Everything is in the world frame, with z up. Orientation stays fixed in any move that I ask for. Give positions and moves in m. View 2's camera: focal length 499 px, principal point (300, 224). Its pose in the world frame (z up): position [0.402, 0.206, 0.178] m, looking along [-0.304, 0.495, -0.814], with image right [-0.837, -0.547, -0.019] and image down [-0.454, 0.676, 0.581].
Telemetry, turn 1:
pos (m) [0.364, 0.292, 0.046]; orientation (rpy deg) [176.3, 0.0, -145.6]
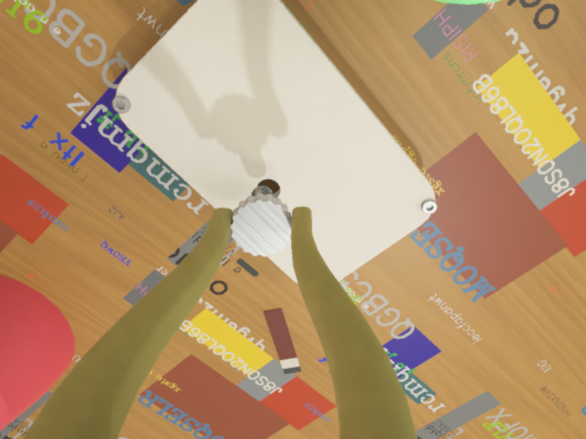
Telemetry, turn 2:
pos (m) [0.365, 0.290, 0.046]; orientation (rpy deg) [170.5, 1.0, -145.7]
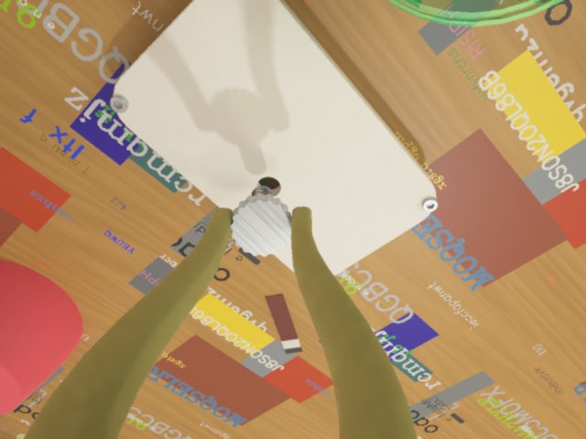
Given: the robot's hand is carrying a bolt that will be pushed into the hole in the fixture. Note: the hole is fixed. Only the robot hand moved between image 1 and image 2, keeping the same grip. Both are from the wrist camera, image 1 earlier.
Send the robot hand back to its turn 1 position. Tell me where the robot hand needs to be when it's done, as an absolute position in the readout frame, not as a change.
[0.364, 0.292, 0.046]
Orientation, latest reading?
[170.5, 1.0, -145.7]
